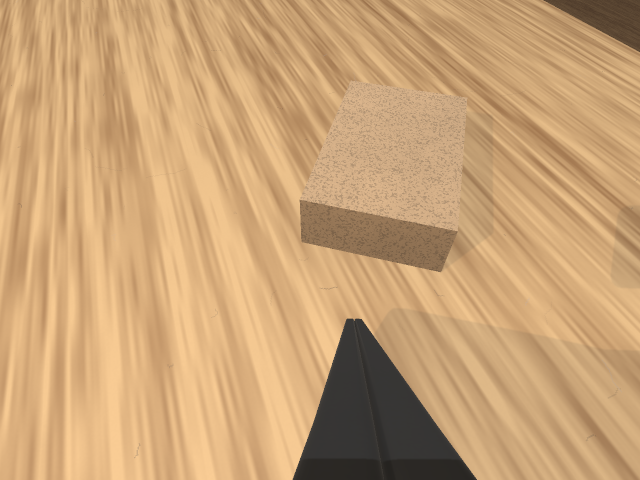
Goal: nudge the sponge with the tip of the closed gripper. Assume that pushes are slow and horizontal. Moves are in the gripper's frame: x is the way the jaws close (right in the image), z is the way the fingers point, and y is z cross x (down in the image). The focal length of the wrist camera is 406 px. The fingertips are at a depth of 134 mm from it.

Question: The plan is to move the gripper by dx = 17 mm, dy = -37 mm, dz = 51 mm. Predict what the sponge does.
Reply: It slides along with almost no turn.
